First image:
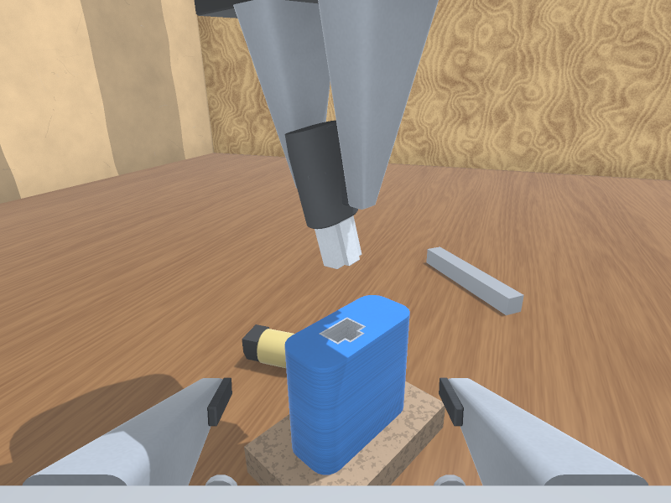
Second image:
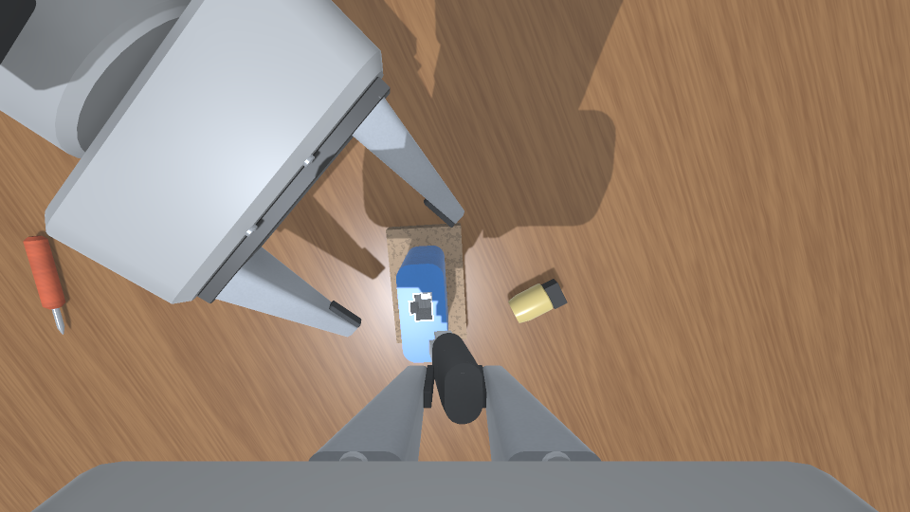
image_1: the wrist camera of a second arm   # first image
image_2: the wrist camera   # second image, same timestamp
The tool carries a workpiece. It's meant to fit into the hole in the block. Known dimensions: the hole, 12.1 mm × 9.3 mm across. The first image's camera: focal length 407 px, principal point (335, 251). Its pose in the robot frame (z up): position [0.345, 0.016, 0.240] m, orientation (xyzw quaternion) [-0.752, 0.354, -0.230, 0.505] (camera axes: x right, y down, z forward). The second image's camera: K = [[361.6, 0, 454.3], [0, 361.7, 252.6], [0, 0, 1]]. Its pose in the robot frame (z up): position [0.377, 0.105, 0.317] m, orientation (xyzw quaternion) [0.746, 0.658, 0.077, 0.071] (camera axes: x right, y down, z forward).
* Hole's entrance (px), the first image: (342, 330)
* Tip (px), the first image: (343, 260)
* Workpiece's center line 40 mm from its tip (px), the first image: (314, 140)
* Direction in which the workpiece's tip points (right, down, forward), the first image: [0.22, 0.90, 0.37]
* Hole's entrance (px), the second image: (423, 307)
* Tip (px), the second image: (442, 345)
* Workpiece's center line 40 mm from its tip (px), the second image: (461, 387)
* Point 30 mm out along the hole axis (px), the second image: (417, 336)
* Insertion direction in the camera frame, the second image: [-0.02, -0.21, 0.98]
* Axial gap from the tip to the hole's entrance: 19.2 mm
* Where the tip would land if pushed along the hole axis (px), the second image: (443, 325)
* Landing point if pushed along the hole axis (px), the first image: (343, 310)
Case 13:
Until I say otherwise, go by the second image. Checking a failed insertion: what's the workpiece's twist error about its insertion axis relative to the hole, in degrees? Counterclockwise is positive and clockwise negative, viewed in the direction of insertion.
-3°
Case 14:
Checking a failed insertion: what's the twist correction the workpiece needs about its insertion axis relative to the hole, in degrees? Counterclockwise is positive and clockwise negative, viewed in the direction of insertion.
3°
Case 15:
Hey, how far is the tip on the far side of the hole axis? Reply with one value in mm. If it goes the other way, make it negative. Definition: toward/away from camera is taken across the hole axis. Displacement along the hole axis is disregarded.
7.8
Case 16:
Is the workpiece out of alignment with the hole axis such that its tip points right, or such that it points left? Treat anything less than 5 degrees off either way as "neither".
Left
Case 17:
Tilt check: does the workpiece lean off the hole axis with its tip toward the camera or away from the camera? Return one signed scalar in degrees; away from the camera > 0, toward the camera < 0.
10
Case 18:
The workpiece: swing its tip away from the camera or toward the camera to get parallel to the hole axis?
Toward
